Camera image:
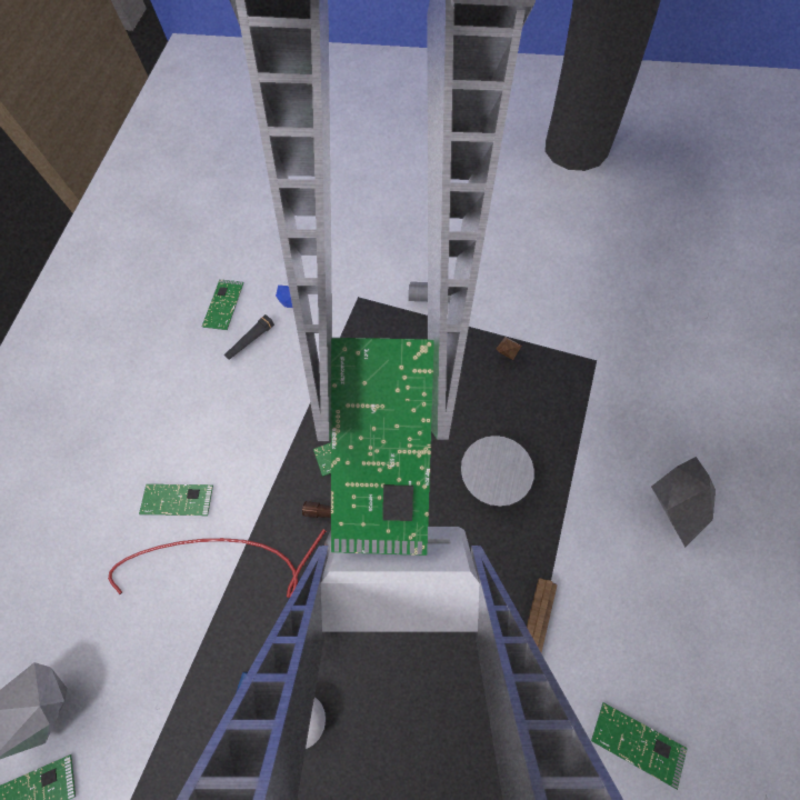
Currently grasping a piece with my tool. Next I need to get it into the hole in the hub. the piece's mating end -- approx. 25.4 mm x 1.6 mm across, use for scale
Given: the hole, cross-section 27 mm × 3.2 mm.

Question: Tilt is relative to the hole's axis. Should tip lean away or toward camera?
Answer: away
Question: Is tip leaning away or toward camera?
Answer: toward
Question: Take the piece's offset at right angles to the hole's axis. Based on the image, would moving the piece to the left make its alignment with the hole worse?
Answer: Yes
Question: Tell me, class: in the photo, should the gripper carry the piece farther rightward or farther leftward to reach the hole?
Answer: It should carry it farther rightward.
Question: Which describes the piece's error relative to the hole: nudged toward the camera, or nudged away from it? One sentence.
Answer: It's nudged toward the camera.
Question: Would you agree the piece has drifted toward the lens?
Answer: Yes
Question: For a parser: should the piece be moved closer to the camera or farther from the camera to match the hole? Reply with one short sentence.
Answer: It should be moved farther from the camera.
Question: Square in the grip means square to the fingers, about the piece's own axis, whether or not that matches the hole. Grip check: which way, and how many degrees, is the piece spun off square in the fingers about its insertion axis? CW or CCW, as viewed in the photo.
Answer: CW 5°
